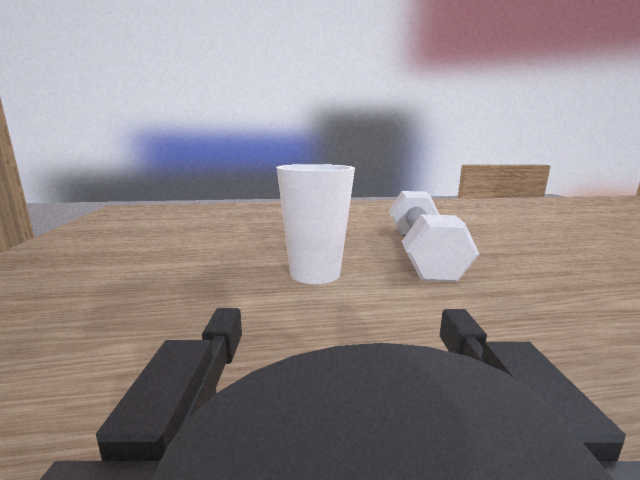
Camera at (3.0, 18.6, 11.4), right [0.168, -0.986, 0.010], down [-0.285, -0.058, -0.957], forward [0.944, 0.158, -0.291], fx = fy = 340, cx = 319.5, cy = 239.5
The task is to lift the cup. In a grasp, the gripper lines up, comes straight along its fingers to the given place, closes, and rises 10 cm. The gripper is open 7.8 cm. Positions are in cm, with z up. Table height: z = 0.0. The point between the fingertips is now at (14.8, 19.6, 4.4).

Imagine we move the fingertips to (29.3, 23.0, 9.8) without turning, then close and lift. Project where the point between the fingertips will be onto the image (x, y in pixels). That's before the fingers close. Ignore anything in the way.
(320, 157)

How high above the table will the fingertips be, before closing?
9.8 cm

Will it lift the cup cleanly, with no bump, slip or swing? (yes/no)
no
